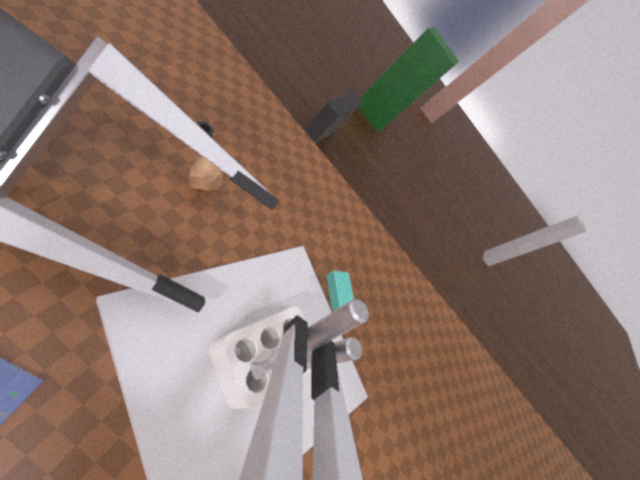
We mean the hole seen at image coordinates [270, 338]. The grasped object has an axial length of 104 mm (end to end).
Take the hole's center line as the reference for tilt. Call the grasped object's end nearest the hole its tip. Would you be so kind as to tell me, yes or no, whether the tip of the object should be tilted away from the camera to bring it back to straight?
Yes
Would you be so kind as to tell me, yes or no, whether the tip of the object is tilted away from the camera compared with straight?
No
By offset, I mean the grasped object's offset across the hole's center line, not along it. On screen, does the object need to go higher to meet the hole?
Yes
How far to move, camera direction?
18 mm away from the camera.
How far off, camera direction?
18 mm too close to the camera.
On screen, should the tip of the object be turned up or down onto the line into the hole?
up
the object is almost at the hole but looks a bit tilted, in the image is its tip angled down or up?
its tip is angled down.
